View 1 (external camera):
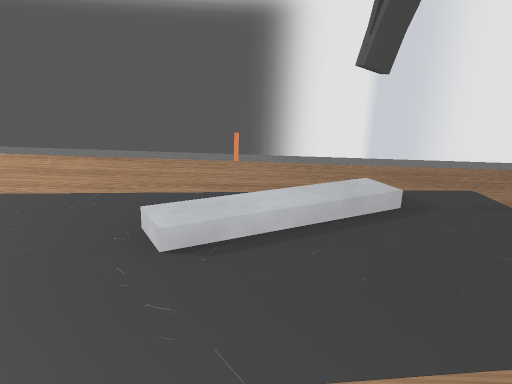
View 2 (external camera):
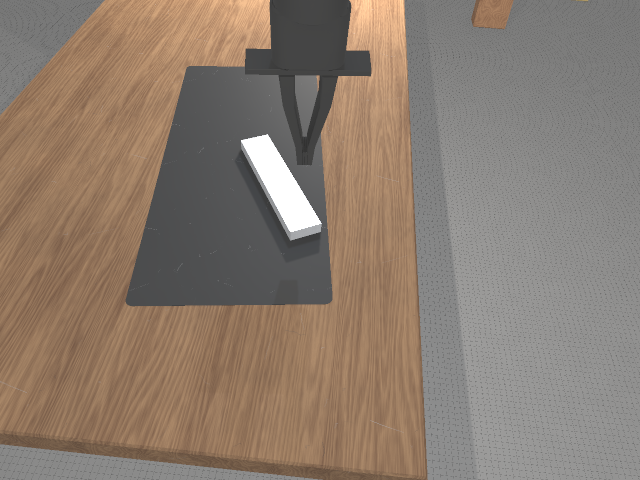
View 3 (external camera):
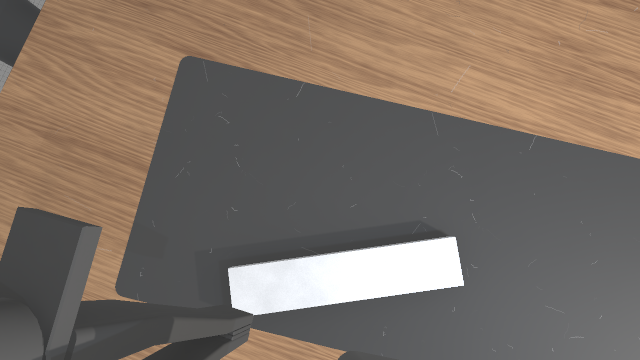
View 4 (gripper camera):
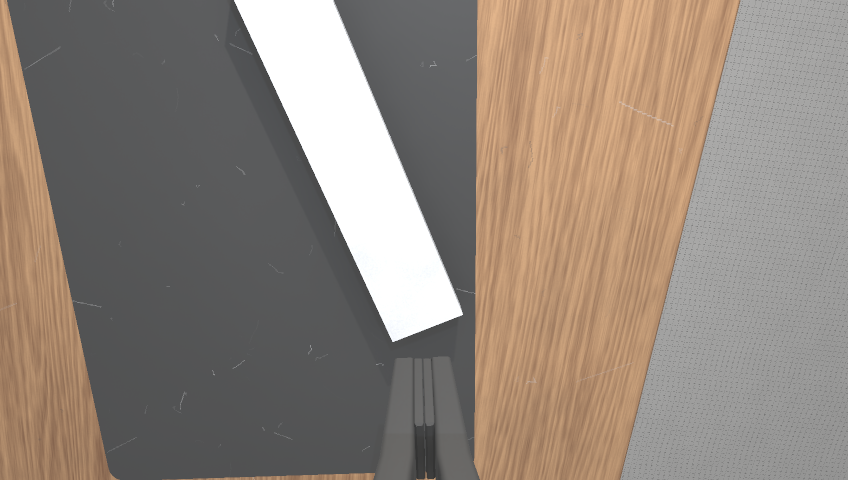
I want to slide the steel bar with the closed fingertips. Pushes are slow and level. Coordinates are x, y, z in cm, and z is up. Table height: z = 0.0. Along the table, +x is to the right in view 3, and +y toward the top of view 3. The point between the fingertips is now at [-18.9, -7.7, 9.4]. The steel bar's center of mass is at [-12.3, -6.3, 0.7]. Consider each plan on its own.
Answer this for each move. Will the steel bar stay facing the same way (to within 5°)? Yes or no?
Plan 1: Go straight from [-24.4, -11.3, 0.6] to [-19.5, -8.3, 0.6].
Yes
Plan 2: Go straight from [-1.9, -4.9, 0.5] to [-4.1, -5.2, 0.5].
Yes
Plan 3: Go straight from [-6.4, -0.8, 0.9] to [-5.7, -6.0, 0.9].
No
